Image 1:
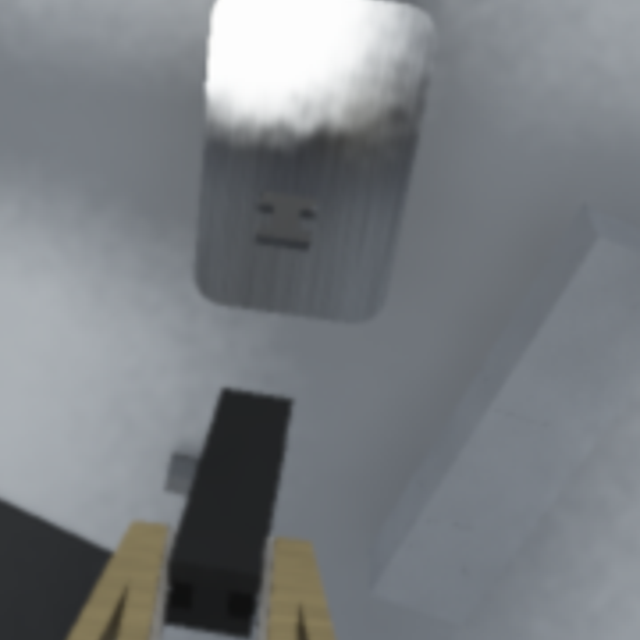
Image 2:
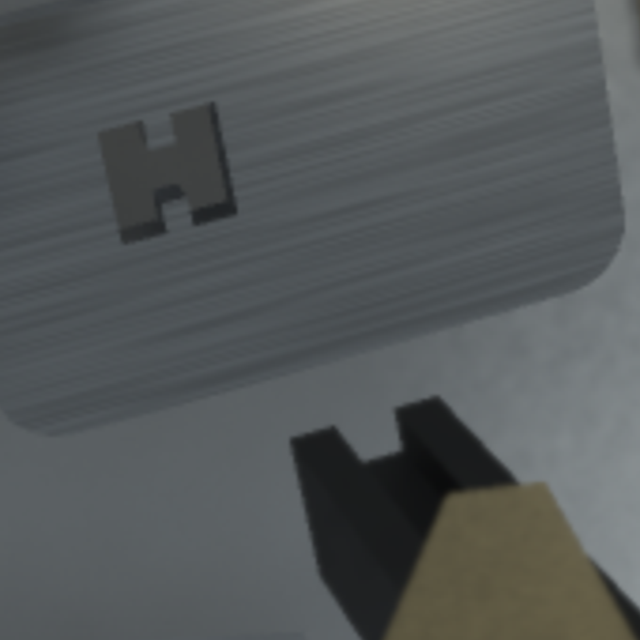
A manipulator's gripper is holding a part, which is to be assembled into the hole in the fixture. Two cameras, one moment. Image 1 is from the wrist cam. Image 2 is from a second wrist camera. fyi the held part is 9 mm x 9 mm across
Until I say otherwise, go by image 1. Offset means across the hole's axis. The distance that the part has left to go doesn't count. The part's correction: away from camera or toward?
Toward the camera.
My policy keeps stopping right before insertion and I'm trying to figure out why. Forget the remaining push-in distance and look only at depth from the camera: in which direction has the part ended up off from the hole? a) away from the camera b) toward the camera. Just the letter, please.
a
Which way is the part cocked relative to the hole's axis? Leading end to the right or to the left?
Right
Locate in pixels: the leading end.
(253, 422)
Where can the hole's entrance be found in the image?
(285, 221)
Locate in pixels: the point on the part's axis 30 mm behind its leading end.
(212, 592)
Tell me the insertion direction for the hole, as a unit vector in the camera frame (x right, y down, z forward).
[0.07, -0.53, 0.85]
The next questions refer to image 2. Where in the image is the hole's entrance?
(168, 173)
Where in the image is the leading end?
(378, 486)
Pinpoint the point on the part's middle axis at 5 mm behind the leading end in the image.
(403, 519)
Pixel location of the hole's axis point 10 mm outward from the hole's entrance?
(194, 209)
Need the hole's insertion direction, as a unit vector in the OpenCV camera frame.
[-0.30, -0.22, 0.93]
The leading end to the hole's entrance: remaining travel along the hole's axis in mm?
62.7 mm
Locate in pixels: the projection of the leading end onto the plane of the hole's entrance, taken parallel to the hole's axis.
(157, 177)
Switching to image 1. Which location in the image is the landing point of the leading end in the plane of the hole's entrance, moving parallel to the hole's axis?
(284, 226)
